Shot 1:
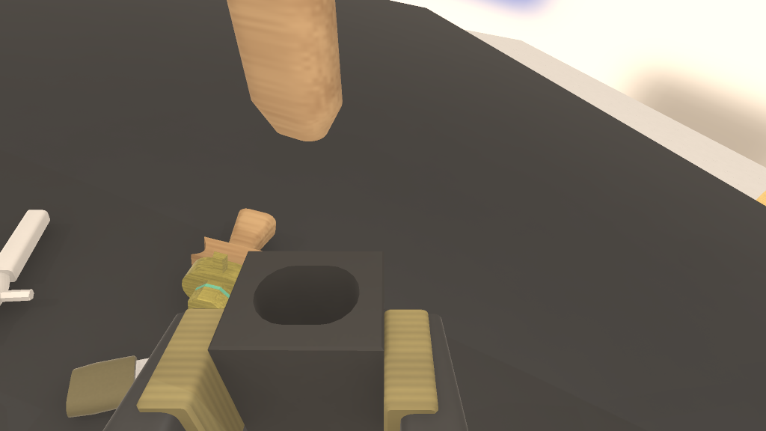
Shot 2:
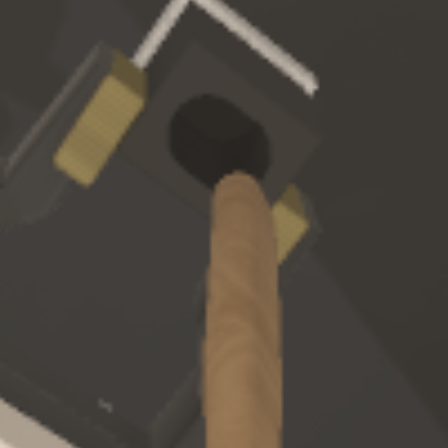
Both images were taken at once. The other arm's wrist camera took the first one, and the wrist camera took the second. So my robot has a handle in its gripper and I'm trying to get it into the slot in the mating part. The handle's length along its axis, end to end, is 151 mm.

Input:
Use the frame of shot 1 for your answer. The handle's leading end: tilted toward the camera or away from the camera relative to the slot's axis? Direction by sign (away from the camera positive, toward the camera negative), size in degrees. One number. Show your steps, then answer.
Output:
Leading end at (301, 129)
10 mm back along its center line: (287, 45)
If it were straight, that would be at (288, 42)
The difference has a component of 2.0 px toward the camera
At about 2.47 px/mm, that's 2.0 / 2.47 = 0.8 mm
Its tail end leans asin(0.8 / 10) = 5° that way, so its leading end points away from the camera
Answer: 5
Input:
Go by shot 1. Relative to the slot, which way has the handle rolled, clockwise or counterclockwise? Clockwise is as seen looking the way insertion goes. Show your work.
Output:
Across its leading end, its midline runs from (279, 123) to (324, 136)
Matched to the slot, that would run from (273, 129) to (328, 130)
So it's rolled about 27° clockwise
Answer: Clockwise
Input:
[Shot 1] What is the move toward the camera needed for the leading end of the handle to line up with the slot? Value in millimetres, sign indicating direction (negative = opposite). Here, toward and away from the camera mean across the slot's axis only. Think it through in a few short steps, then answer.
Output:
Shot 1: leading end at (301, 129), slot at (307, 292)
Shot 2: leading end at (245, 201), slot at (219, 145)
Let g be the gap along the axis, d the offset away from shot 1's camera, and s the offset to the right in shot 1
s ≈ 2.8 mm
In shot 1 it looks 19.4 mm out along the axis: 0.67 g + 0.75 d - 0.02 s = 19.4
In shot 2 it looks 7.8 mm out along the axis: 0.24 g - 0.86 d + 0.46 s = 7.8
Solving: g = 28.6 mm, d = 0.4 mm
Answer: 0.4
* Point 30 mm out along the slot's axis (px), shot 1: (275, 123)
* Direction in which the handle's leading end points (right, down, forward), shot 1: [0.00, 0.74, 0.68]
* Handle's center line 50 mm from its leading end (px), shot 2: (243, 361)
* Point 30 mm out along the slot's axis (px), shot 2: (225, 200)
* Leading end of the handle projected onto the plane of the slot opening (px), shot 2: (237, 149)
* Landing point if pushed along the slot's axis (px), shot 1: (323, 287)
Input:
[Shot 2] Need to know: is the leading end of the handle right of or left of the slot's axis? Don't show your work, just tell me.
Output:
Right
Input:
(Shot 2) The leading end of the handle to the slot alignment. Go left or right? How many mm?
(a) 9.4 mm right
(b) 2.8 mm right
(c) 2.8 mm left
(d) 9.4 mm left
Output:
c
